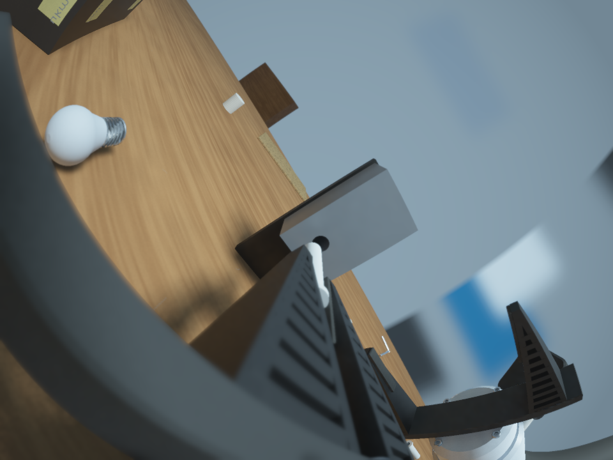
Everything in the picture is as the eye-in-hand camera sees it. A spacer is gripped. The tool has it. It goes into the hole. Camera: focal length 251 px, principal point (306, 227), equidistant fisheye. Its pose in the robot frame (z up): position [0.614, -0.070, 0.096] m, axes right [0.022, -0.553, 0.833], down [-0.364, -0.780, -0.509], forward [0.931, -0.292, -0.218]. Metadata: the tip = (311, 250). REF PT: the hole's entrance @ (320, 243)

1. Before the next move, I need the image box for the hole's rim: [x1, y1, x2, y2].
[311, 235, 329, 251]
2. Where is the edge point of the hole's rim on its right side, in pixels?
(329, 243)
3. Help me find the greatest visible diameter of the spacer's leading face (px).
19
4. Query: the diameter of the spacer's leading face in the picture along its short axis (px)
16
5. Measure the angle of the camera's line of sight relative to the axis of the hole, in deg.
24.9
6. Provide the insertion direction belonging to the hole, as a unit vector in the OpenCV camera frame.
[0.02, -0.36, 0.93]
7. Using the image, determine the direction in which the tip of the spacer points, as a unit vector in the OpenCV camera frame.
[0.02, -0.36, 0.93]
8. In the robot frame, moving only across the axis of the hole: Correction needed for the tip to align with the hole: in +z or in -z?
+z
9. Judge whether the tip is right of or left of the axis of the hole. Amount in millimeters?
3.8 mm left
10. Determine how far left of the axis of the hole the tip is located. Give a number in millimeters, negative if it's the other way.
3.8
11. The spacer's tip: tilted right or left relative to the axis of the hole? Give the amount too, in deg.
Unclear from this view: probably between 18.0° left and 15.0° right. A closer look or another angle would help.
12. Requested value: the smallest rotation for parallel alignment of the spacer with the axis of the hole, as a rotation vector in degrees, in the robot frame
[0, 0, 0]
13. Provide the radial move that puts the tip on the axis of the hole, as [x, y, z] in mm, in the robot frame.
[0.0, -3.3, 2.5]
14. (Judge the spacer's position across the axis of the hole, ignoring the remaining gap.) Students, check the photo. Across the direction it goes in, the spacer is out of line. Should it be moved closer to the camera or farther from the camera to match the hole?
Farther
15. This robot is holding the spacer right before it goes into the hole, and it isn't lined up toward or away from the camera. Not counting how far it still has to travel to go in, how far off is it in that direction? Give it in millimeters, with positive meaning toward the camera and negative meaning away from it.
+1.5 mm
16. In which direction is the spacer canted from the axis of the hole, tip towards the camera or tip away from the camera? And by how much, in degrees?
Can't tell exactly from this view: probably between 20.0° towards and 13.0° away. I'd look again from closer, or from another side.
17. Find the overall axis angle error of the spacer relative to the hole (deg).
0.1
